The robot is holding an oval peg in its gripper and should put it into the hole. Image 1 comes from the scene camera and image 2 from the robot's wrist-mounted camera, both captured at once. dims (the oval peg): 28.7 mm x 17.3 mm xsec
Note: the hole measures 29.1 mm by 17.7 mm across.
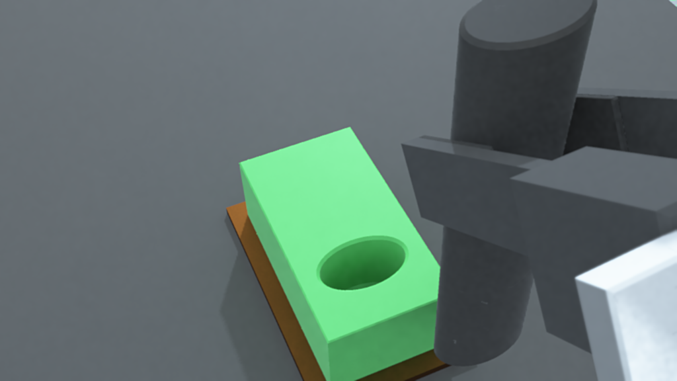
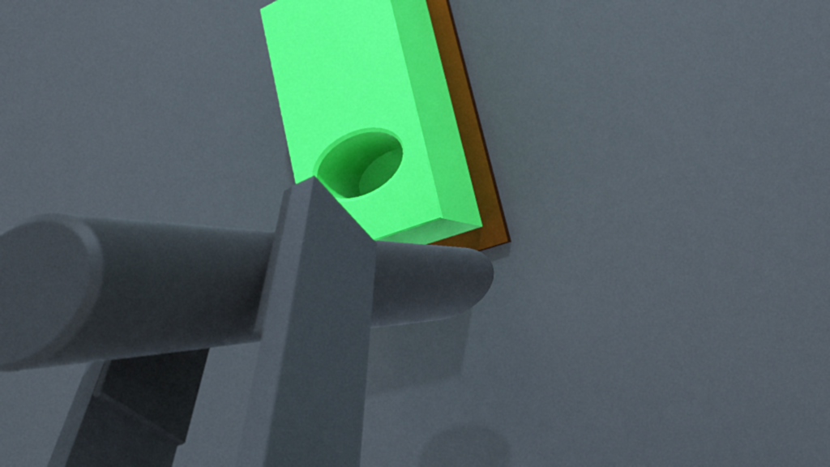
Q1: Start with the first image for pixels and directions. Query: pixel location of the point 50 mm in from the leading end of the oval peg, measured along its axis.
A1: (494, 231)

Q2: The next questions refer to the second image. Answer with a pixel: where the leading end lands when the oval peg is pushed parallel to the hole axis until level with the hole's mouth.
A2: (448, 284)

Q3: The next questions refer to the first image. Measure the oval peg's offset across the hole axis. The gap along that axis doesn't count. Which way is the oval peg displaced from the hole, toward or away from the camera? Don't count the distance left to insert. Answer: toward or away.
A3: toward

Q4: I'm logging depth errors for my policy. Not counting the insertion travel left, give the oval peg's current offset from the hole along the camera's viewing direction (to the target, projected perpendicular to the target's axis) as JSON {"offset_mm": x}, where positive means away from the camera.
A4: {"offset_mm": -24}

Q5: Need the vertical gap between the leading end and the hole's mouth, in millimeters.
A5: 2 mm

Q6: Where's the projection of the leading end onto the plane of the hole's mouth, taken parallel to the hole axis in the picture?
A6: (477, 339)

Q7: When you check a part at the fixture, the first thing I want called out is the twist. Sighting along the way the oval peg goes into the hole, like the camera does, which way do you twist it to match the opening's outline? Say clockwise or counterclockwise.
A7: clockwise

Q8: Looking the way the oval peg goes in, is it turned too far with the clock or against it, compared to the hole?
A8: Against it

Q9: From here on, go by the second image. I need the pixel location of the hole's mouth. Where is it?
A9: (356, 164)

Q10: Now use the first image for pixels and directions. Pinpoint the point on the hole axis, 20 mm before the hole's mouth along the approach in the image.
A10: (362, 222)

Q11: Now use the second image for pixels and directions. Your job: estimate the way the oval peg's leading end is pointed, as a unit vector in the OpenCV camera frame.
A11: [0.47, 0.05, 0.88]

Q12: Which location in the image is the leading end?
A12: (445, 284)

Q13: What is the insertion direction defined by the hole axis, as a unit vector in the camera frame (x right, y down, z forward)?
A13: [0.45, 0.07, 0.89]

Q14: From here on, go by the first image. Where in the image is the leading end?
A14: (478, 336)

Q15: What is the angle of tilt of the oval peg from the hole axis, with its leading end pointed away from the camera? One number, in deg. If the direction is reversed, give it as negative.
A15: 1

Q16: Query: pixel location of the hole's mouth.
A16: (362, 262)

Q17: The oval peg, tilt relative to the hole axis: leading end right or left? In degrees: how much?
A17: Right, 1°

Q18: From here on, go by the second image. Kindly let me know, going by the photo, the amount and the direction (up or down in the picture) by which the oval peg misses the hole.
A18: Down, 28 mm

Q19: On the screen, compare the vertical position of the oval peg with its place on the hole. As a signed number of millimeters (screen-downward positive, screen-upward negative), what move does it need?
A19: -28 mm
